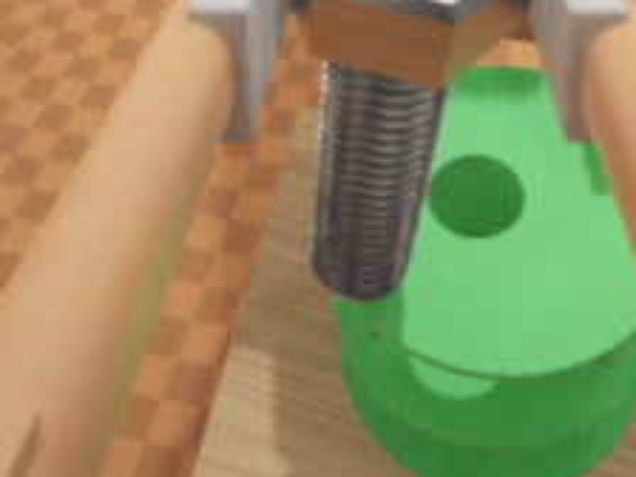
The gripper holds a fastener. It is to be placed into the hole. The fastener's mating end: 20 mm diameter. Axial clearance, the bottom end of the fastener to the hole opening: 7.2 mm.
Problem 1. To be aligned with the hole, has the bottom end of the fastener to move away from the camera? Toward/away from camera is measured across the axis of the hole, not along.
yes
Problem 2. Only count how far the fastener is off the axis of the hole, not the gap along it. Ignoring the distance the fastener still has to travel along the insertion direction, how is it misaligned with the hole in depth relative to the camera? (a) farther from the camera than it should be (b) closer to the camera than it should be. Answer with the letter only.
b
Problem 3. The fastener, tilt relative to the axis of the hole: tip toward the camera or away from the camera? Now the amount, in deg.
away, 4°
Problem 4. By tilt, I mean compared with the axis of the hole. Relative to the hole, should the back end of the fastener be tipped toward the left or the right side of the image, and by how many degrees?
Toward the left side, 7 degrees
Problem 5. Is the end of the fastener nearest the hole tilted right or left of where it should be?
left
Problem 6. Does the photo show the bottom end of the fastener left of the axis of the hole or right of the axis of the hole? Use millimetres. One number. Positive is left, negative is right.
+24.0
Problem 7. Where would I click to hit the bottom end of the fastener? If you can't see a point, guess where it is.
(359, 256)
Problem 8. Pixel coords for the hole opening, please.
(476, 195)
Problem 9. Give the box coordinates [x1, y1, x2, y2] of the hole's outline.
[427, 154, 525, 239]
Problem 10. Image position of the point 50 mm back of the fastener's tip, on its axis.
(383, 106)
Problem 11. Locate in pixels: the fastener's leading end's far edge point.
(361, 214)
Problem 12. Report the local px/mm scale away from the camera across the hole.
4.0
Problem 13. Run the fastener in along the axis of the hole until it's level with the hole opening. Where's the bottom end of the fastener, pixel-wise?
(361, 276)
